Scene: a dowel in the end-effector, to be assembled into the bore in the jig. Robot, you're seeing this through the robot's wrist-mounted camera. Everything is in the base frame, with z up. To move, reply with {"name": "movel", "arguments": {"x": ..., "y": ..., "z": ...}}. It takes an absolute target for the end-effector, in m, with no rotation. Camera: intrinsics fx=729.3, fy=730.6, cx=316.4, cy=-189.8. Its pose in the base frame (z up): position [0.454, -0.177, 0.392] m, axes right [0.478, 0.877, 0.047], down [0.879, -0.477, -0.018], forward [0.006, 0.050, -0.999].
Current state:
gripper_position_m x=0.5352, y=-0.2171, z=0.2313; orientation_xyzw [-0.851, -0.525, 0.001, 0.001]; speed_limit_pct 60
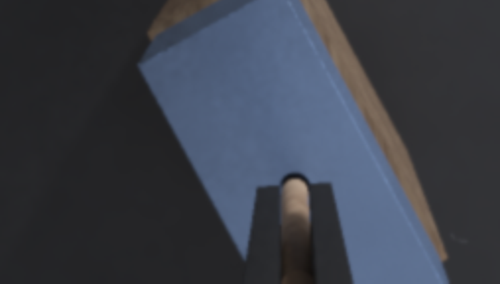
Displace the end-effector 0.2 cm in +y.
{"name": "movel", "arguments": {"x": 0.5352, "y": -0.2151, "z": 0.2313}}
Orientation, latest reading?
[-0.851, -0.525, 0.001, 0.001]
